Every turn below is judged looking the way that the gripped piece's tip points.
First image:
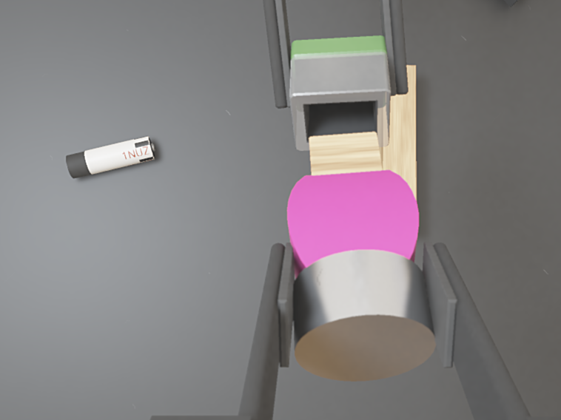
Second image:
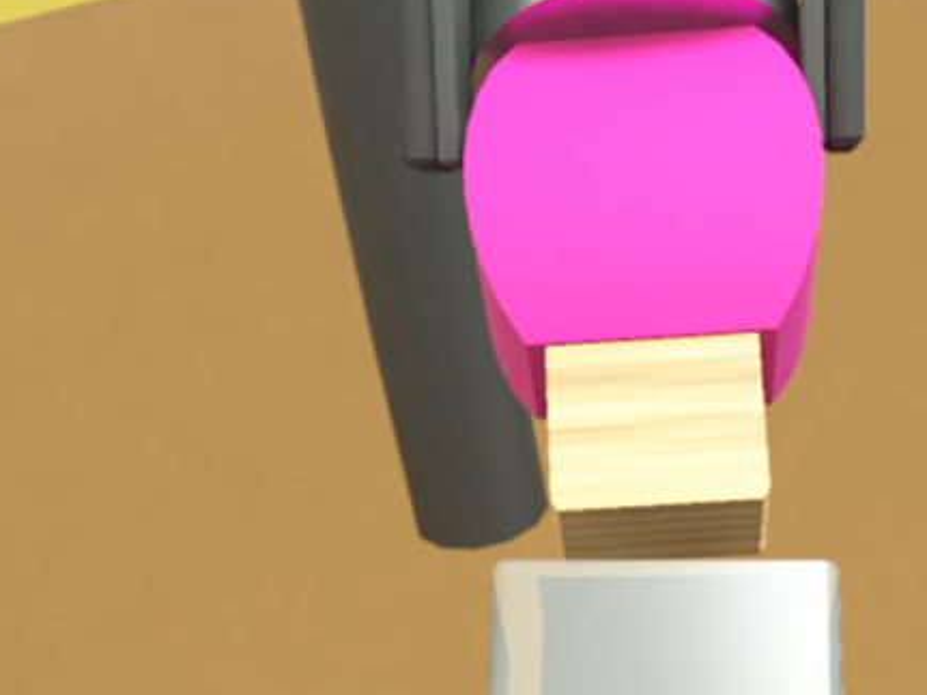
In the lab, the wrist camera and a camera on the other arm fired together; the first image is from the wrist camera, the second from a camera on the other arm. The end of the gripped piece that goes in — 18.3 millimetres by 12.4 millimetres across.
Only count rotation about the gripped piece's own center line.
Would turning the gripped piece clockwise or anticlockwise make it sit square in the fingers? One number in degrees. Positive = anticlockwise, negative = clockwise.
-2
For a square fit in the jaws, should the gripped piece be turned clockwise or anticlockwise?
clockwise
